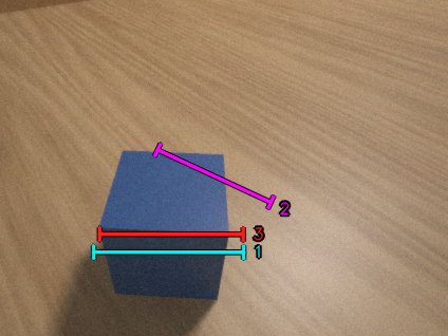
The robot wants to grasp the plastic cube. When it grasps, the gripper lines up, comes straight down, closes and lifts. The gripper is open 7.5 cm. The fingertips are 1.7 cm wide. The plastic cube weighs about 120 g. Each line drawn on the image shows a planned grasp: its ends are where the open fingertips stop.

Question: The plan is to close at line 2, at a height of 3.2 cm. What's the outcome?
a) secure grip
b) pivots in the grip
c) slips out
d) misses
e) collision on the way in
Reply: c
